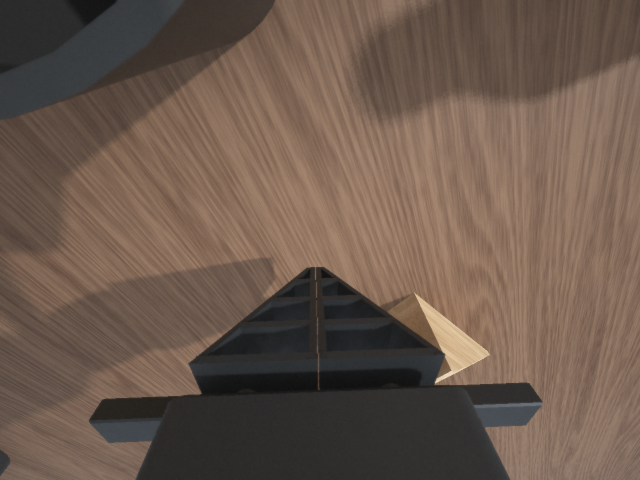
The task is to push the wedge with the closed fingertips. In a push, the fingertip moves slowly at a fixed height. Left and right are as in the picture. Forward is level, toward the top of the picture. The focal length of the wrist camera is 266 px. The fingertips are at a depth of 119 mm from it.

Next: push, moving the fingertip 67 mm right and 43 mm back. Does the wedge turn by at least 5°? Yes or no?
Yes

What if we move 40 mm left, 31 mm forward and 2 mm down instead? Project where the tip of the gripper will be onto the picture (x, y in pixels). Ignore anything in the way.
[213, 217]

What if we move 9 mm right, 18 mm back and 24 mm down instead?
[331, 276]

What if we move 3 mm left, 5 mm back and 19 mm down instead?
[309, 264]
